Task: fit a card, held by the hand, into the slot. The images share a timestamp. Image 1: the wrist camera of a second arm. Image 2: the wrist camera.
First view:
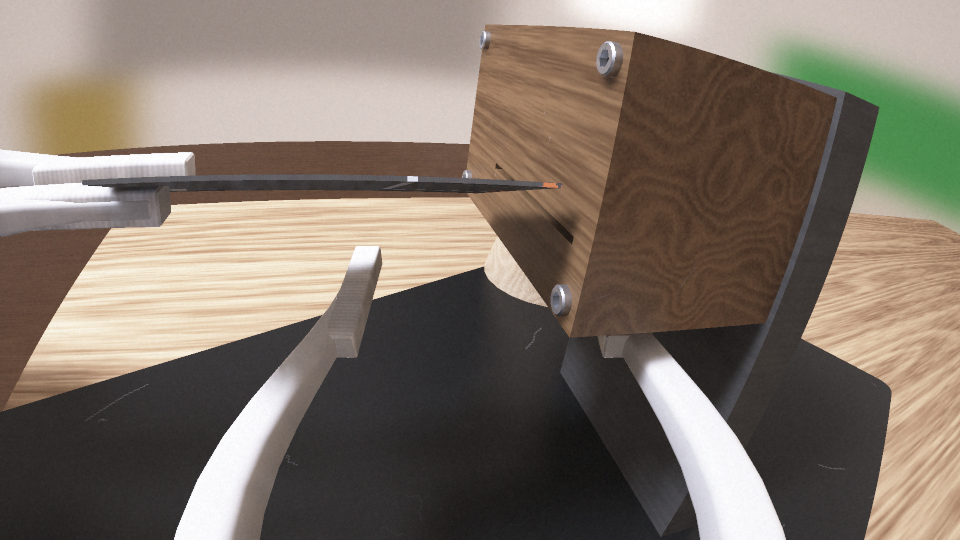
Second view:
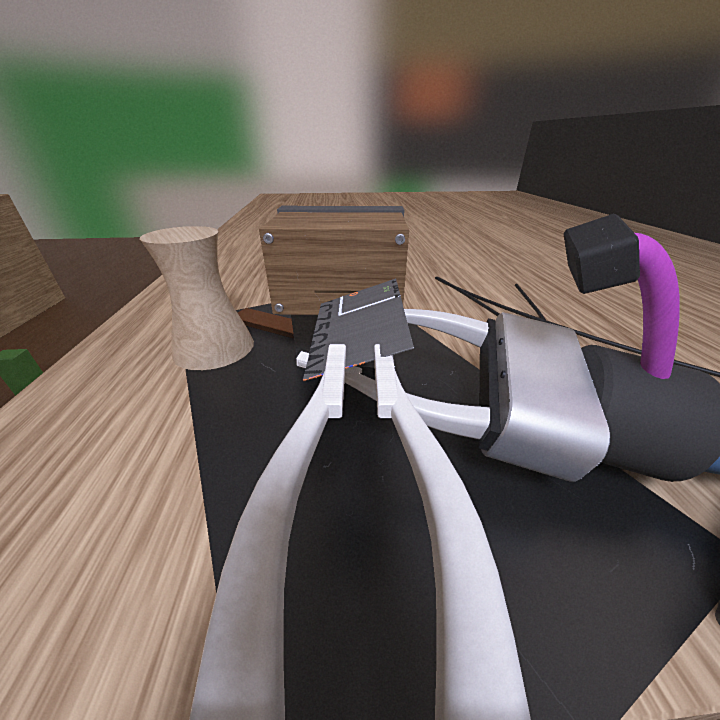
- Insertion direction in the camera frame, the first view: [0.96, 0.00, 0.28]
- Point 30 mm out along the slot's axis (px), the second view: [351, 310]
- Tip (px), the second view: [357, 291]
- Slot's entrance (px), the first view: [526, 195]
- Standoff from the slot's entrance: 5 mm
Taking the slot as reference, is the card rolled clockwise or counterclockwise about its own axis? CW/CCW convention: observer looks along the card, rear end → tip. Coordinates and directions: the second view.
Counterclockwise
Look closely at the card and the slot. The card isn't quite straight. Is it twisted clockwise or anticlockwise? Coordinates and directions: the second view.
anticlockwise
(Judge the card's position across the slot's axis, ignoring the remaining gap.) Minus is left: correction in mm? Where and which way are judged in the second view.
-3 mm
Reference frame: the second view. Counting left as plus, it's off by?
-3 mm
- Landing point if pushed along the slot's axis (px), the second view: [358, 288]
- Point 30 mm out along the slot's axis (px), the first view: [403, 190]
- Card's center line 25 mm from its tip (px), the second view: [357, 307]
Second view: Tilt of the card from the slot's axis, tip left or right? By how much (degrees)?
Left, 1 deg
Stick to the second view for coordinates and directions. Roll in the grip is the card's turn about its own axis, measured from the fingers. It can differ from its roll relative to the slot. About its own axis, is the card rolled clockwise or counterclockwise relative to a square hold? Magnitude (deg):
Counterclockwise, 20 deg
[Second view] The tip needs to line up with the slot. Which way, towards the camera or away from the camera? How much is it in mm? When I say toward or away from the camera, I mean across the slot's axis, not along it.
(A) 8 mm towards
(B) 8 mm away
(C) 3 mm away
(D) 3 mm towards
C
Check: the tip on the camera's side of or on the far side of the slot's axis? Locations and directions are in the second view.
Camera's side
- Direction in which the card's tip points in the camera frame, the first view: [0.95, -0.01, 0.30]
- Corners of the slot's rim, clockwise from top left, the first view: [496, 163], [572, 235], [570, 243], [495, 169]
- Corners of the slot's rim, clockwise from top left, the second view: [315, 290], [392, 291], [392, 293], [315, 292]
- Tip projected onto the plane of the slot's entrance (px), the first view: [532, 190]
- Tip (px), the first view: [511, 189]
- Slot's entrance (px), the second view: [353, 291]
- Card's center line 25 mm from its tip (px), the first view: [404, 185]
